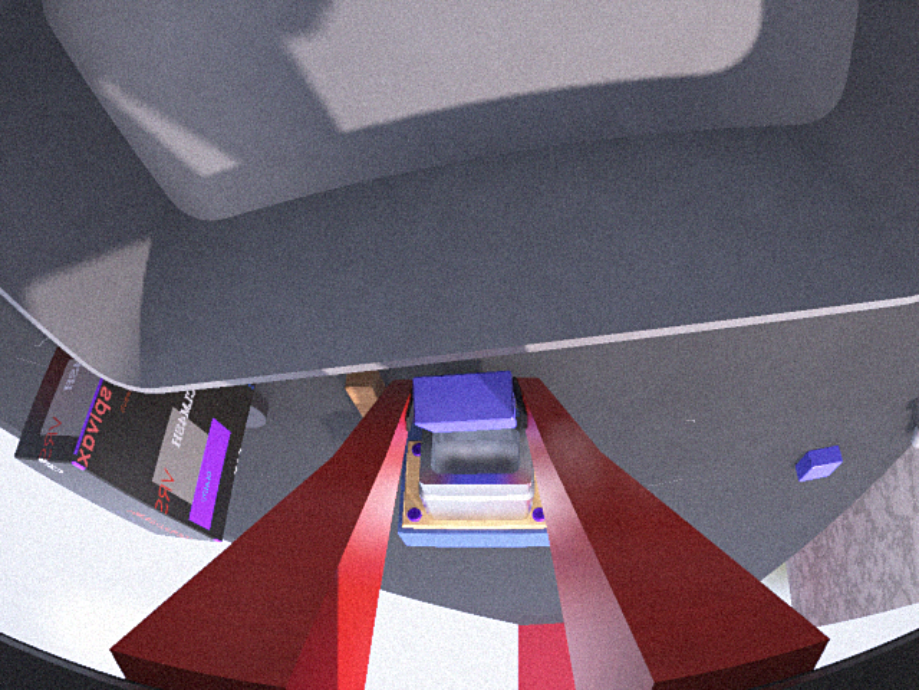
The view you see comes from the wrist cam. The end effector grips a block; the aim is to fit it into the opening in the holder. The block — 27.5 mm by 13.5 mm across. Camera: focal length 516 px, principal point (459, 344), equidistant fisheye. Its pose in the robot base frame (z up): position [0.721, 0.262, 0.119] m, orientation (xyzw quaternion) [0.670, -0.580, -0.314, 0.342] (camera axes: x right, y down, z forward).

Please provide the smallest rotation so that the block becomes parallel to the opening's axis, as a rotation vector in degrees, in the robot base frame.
[-4, 21, -4]

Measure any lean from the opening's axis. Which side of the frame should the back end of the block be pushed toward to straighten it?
Right

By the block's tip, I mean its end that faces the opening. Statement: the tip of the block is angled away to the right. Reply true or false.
true

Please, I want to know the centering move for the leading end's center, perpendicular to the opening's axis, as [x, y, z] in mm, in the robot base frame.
[0.0, 0.1, 1.6]

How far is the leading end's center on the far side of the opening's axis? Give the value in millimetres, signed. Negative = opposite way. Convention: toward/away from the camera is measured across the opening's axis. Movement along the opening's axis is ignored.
1.6

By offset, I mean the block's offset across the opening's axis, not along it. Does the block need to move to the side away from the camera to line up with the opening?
No

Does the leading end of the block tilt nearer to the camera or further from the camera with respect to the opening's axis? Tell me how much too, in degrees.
further, 21°

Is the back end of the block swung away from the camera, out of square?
No

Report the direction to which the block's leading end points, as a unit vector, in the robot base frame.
[-0.90, -0.24, -0.36]

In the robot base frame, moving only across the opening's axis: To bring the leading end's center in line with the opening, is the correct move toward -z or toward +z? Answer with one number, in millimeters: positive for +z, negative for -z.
1.6

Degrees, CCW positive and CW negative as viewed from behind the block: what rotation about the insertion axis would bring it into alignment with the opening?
-2°

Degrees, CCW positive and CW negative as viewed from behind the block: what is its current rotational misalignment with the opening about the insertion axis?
2°
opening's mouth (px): (475, 450)
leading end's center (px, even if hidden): (473, 409)
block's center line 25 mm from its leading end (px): (464, 400)
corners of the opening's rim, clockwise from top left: (433, 427), (519, 426), (520, 473), (430, 473)
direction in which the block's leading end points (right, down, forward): [0.12, 0.23, 0.96]
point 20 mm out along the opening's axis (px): (473, 427)
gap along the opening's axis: 29.9 mm
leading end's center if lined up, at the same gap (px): (472, 414)
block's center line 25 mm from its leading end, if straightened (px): (469, 369)
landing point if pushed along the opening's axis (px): (476, 446)
